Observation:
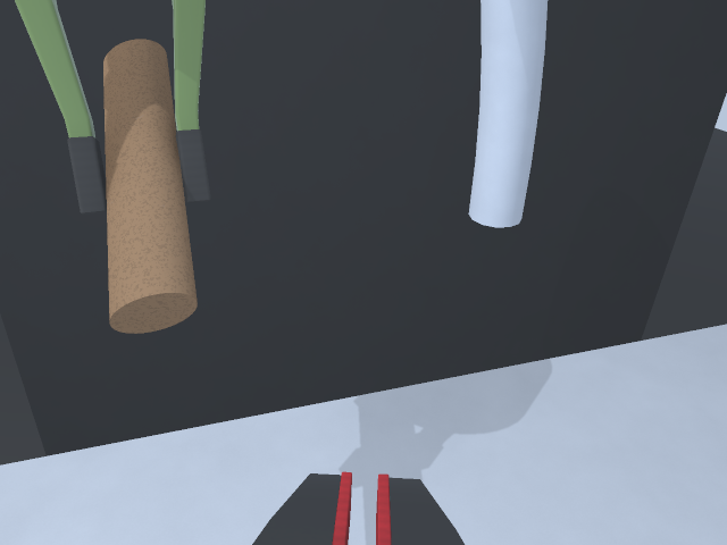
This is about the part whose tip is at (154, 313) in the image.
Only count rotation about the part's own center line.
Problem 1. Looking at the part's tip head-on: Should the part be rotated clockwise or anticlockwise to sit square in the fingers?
clockwise
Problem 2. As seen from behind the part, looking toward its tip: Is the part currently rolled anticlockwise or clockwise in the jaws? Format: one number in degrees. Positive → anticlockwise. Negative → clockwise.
-28
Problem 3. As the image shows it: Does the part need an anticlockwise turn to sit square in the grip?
no
